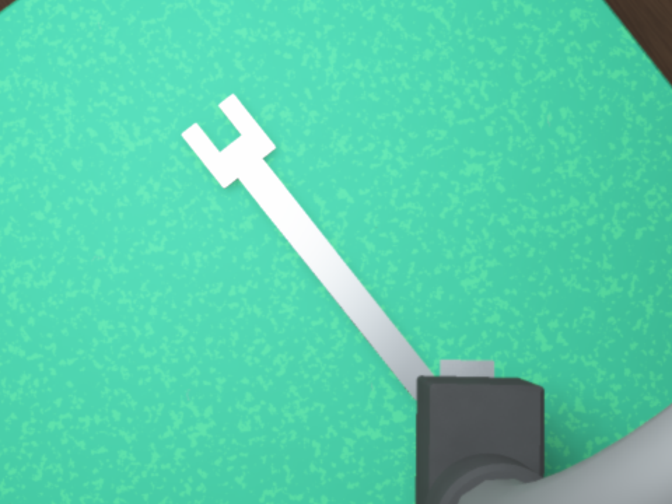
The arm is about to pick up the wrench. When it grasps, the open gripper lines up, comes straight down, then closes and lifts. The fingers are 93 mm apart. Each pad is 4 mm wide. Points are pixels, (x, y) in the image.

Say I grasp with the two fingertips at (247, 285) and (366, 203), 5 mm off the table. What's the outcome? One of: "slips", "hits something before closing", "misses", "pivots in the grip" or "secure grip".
secure grip
